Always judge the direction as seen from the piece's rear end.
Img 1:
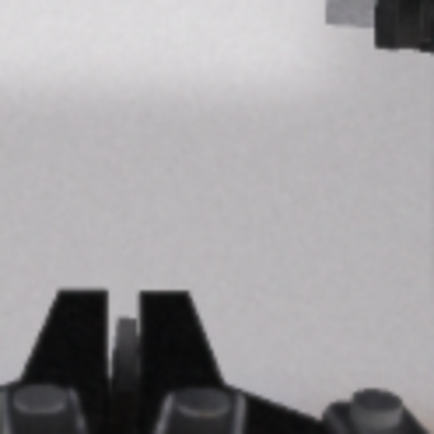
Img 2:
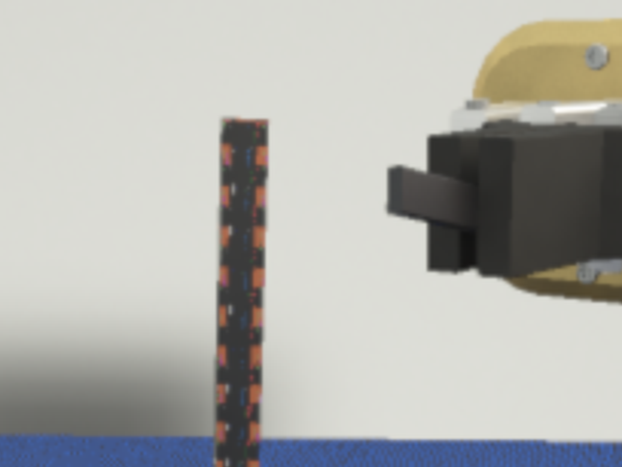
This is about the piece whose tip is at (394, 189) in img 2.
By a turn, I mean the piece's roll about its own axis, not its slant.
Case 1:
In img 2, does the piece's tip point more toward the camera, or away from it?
toward
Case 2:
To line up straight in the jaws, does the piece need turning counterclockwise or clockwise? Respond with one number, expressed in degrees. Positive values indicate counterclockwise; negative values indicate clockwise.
7
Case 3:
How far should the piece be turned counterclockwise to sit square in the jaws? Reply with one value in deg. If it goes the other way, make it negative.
7
